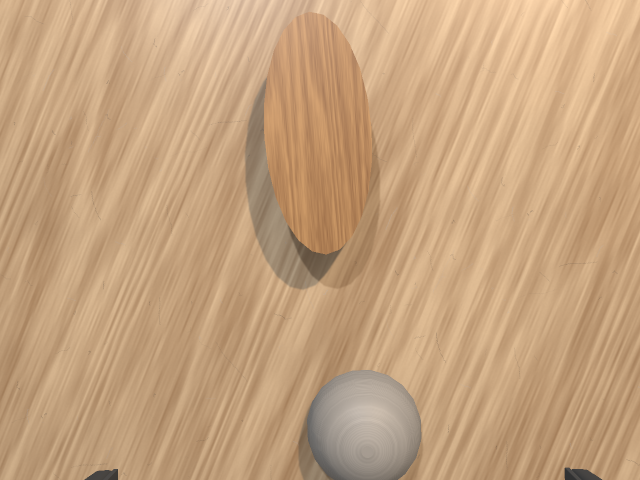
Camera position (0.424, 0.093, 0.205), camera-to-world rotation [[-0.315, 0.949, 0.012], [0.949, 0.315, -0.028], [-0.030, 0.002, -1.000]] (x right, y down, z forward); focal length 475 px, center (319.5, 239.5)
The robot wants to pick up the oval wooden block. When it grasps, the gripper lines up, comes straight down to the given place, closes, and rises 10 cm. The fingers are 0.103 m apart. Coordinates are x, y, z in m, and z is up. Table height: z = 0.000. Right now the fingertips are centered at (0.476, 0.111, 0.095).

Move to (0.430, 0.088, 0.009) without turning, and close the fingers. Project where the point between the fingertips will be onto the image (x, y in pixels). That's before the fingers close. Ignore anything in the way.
(316, 250)

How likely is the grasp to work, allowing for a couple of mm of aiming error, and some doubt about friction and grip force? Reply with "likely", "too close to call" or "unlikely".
unlikely

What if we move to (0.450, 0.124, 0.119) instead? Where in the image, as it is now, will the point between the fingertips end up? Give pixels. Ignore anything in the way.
(451, 428)

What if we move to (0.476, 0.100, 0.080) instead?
(296, 433)

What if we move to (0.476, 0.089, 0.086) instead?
(255, 429)
